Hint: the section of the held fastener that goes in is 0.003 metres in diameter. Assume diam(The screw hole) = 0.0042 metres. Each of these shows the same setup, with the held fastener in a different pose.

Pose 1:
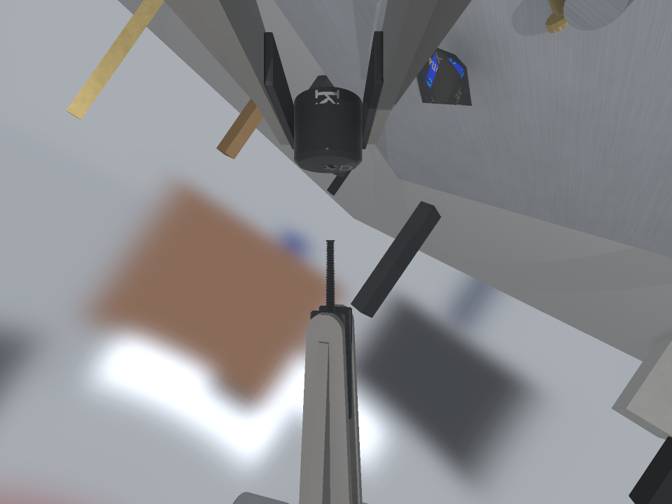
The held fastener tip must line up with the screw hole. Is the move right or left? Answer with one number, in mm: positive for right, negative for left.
0.0
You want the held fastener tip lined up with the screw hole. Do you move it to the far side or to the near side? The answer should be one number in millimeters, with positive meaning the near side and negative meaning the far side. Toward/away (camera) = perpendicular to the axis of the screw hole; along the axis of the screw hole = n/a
0.0
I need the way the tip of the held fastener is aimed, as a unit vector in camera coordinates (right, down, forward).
[0.00, -1.00, -0.02]

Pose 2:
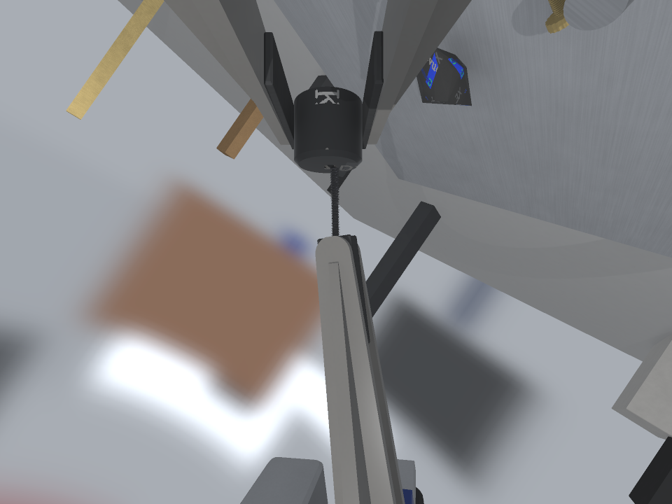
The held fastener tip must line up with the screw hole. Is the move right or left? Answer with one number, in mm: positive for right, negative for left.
-1.3
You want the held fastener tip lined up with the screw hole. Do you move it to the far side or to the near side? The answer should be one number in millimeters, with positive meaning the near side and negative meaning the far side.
0.9
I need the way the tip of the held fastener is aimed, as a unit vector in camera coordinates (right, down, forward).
[-0.01, -0.99, -0.11]

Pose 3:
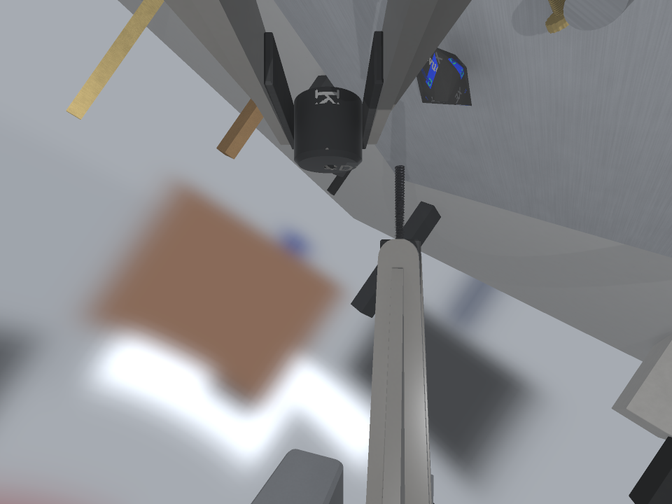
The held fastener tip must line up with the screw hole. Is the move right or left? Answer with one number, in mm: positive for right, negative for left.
-21.0
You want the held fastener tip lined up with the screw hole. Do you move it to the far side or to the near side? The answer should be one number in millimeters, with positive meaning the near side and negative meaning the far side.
-2.1
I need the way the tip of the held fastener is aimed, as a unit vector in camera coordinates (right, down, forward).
[0.00, -1.00, -0.02]

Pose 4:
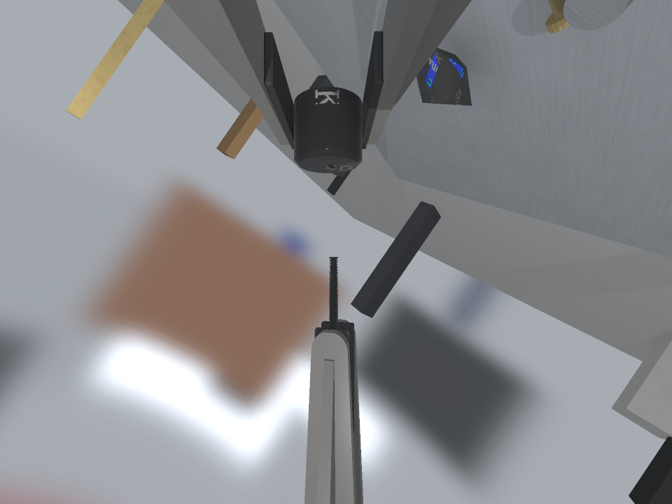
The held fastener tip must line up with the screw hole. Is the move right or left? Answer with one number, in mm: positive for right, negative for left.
-1.0
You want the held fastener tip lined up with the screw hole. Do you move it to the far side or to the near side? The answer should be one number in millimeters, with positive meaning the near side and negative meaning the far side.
0.7
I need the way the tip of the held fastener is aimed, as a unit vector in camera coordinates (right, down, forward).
[0.00, -1.00, -0.02]

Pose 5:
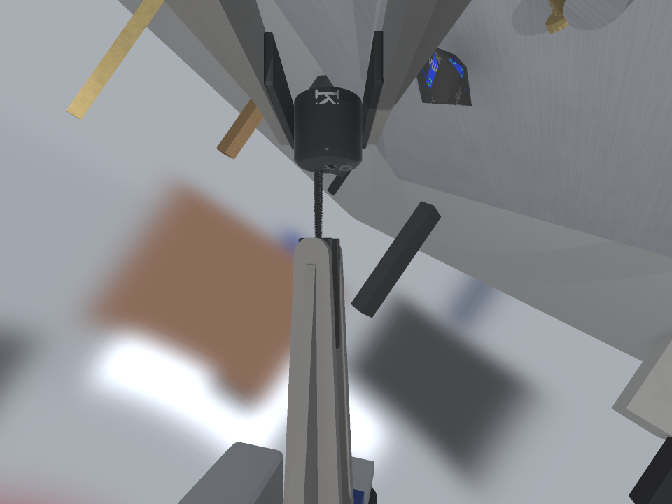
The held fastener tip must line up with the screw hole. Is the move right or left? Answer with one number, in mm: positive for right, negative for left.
3.8
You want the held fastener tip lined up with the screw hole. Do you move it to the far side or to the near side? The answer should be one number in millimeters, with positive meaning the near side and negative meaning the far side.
2.0
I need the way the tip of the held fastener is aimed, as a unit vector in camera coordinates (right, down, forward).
[0.00, -1.00, -0.02]
